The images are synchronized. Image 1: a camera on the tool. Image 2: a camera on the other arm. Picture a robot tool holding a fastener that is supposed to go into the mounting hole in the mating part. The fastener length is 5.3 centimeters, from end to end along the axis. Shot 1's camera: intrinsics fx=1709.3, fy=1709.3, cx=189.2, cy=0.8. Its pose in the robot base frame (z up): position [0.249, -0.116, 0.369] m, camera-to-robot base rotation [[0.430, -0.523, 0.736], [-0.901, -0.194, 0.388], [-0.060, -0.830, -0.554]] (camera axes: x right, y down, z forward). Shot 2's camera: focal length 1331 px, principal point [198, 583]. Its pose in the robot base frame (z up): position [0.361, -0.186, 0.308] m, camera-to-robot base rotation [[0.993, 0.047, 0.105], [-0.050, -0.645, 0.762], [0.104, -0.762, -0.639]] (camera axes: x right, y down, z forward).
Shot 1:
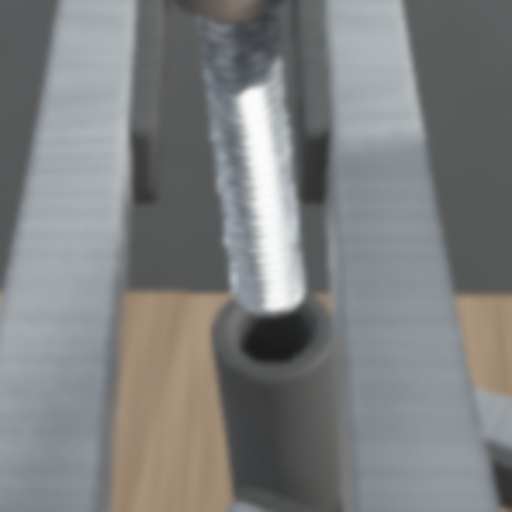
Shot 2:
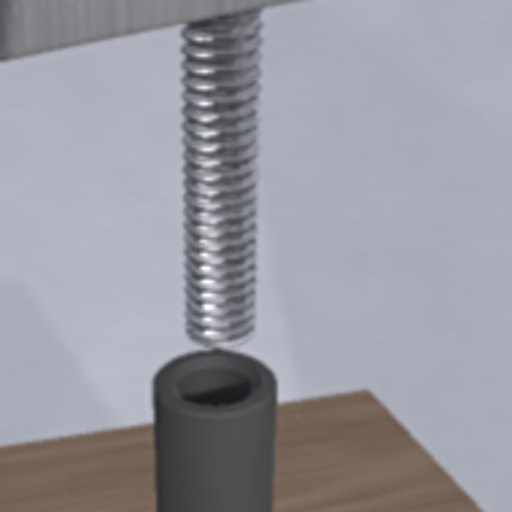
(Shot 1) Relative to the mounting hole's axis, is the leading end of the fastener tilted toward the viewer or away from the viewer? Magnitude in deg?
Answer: 0°
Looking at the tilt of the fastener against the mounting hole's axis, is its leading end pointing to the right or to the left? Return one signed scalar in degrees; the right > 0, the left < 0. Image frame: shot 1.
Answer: 0
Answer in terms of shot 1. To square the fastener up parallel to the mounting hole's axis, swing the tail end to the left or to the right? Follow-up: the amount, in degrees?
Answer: 0°
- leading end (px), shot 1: [268, 289]
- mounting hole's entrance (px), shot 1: [272, 329]
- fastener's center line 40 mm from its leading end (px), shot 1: [237, 19]
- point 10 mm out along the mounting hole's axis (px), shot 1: [266, 270]
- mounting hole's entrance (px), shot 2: [214, 380]
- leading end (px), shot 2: [220, 332]
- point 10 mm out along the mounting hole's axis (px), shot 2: [215, 301]
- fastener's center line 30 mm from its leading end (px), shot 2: [221, 56]
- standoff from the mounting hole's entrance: 6.0 mm
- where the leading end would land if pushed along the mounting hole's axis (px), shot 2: [220, 378]
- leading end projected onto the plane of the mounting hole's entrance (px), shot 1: [272, 324]
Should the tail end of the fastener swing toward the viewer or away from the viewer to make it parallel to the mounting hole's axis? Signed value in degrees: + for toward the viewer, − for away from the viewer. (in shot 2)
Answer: 1
